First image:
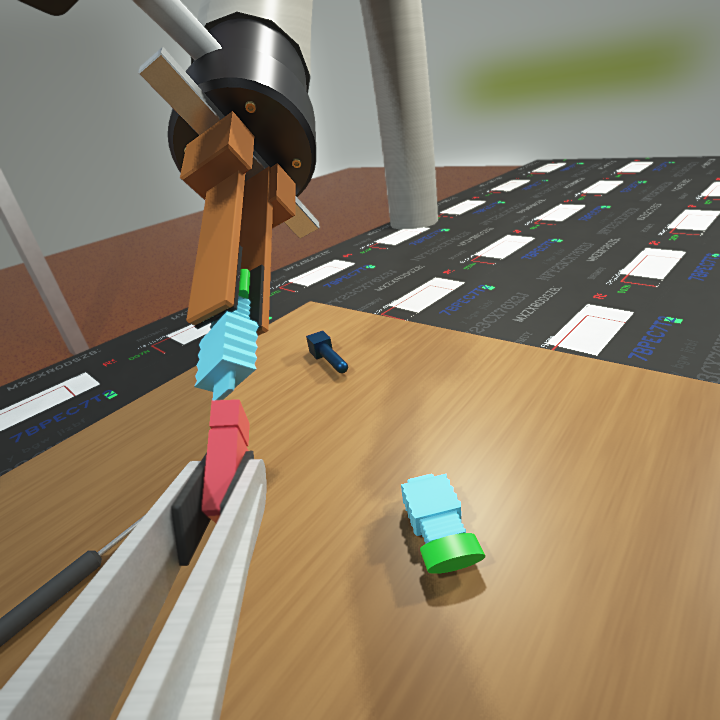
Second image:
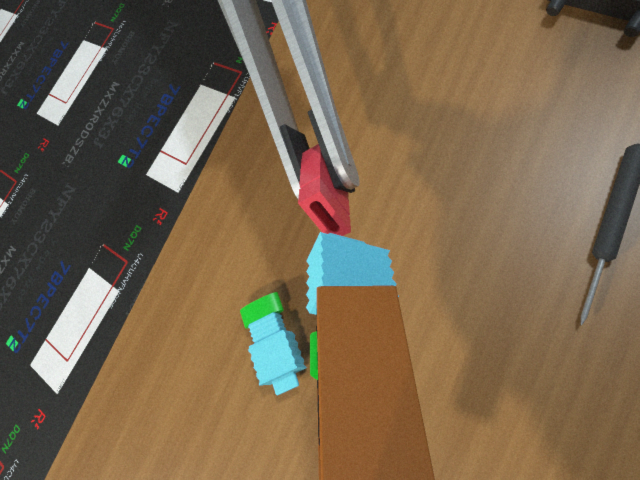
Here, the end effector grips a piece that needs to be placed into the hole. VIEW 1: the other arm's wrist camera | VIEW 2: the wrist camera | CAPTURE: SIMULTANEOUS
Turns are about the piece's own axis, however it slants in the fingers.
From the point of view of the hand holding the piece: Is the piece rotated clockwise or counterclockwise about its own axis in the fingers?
Clockwise
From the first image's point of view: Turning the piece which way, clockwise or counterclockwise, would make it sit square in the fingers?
Clockwise
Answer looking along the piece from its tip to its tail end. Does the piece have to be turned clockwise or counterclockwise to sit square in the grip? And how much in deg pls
19° clockwise
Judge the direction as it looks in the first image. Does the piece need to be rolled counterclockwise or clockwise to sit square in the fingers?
Clockwise
